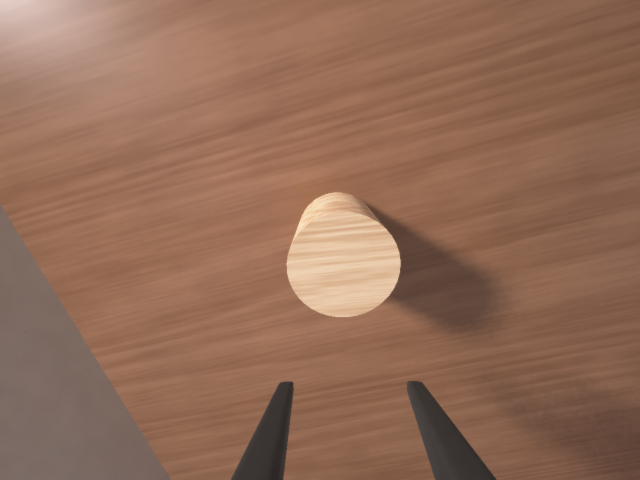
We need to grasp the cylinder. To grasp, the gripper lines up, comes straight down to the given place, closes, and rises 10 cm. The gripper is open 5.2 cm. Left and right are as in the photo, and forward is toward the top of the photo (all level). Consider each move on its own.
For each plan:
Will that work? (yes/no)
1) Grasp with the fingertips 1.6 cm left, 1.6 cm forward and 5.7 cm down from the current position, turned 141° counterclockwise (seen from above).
no
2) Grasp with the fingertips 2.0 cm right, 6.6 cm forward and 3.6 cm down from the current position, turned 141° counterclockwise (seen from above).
no
